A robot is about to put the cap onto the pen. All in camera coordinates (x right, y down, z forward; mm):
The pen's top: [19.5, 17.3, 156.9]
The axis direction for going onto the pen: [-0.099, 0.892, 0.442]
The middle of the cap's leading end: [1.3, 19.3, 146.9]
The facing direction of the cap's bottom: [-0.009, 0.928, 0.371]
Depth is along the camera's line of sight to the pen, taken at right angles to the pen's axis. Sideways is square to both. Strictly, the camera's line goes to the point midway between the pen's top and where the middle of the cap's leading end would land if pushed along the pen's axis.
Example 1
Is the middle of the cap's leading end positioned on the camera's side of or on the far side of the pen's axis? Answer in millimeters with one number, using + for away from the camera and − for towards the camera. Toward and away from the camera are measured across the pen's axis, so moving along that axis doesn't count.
-12
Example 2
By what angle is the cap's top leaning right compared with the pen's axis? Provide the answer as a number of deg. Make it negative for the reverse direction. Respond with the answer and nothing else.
-6
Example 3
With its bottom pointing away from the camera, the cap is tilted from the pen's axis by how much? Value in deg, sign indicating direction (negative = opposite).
-4
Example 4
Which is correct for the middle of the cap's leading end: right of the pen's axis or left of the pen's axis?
Left
